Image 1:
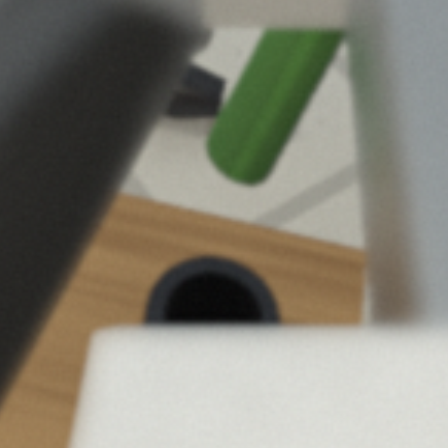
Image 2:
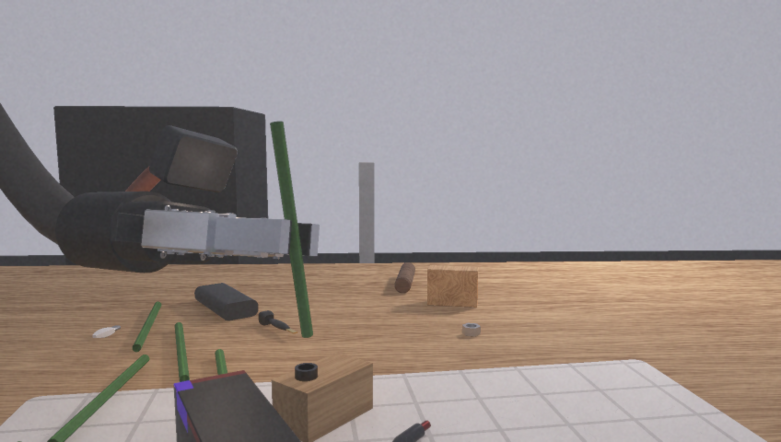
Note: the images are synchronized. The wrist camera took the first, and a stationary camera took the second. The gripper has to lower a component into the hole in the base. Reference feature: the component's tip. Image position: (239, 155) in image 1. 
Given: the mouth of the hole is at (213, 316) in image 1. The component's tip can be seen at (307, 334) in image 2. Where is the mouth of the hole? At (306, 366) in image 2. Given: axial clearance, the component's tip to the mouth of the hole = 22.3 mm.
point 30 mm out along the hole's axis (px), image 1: (262, 105)
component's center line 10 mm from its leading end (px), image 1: (278, 82)
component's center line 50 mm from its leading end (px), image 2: (297, 268)
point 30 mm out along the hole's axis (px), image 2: (305, 324)
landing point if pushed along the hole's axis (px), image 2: (308, 366)
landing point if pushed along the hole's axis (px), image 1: (203, 309)
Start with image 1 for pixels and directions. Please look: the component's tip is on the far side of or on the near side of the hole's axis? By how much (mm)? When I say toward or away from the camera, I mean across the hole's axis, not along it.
far side, 0.5 mm
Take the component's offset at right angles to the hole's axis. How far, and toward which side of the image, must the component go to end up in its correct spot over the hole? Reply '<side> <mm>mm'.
right 1.2mm
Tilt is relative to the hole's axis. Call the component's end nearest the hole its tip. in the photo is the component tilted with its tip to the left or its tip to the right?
left
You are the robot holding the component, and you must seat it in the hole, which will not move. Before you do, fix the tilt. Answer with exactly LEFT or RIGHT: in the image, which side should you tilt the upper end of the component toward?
LEFT
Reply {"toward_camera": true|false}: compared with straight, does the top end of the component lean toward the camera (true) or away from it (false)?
{"toward_camera": false}
